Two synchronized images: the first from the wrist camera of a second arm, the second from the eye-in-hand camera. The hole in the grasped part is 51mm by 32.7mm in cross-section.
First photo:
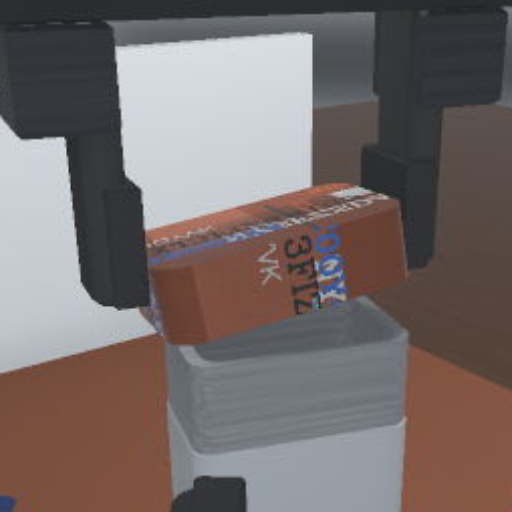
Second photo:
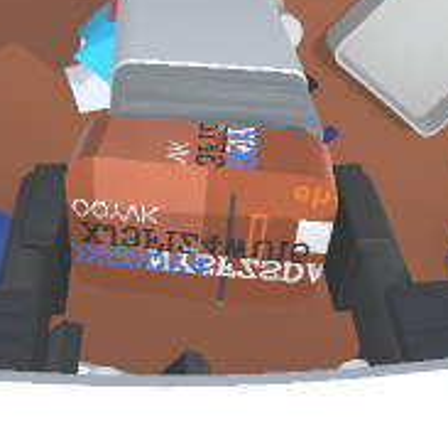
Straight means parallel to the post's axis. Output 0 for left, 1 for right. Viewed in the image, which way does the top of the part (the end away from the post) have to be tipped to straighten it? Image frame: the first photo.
1

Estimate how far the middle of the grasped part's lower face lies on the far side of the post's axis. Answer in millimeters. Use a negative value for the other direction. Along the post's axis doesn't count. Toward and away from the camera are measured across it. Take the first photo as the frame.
-0.8

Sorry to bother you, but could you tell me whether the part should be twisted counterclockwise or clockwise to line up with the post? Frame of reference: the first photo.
Clockwise

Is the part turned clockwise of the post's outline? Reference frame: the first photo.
No.

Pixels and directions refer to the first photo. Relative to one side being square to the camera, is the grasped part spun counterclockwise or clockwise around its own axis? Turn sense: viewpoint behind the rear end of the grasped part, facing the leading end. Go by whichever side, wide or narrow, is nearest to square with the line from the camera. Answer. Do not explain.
Counterclockwise

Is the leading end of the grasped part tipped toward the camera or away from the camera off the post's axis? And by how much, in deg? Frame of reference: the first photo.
Toward, 2°

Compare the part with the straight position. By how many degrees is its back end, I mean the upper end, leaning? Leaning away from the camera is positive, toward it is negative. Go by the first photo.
+2°
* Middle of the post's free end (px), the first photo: (283, 326)
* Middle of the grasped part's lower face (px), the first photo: (270, 293)
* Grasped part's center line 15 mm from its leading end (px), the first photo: (258, 227)
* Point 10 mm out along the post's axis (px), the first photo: (283, 284)
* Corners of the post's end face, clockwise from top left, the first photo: (159, 315), (359, 290), (416, 338), (192, 369)
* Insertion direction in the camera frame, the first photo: [0.00, 0.89, 0.46]
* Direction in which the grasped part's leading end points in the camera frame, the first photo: [0.17, 0.88, 0.44]
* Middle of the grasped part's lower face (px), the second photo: (202, 192)
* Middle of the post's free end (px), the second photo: (212, 170)
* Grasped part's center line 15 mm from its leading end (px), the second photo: (197, 235)
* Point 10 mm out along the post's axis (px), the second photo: (215, 198)
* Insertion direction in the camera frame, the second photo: [0.01, -0.59, 0.81]
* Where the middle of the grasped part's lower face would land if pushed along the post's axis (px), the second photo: (200, 169)
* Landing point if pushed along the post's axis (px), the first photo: (271, 328)

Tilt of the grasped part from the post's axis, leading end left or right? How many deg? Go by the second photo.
Right, 7°

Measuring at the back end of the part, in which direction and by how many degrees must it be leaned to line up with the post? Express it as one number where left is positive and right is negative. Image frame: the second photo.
-7°
